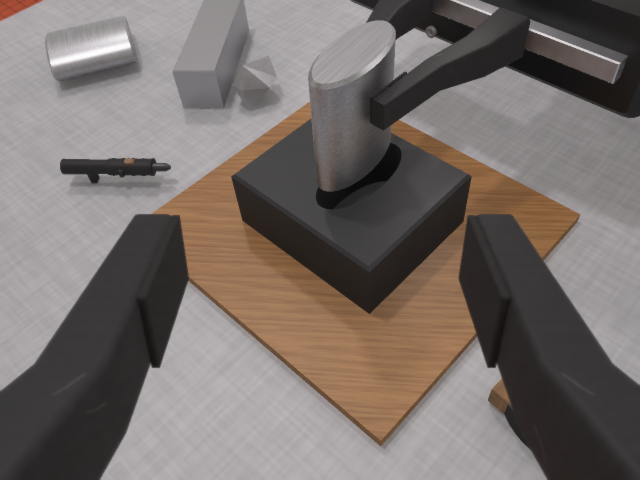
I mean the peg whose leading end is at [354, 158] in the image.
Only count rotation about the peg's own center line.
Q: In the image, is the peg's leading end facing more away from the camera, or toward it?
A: Away

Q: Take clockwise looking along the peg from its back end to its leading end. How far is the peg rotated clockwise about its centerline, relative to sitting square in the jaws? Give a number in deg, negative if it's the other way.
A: -8.9

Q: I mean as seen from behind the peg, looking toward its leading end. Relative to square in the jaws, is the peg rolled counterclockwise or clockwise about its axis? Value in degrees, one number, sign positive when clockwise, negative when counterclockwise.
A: -8.9
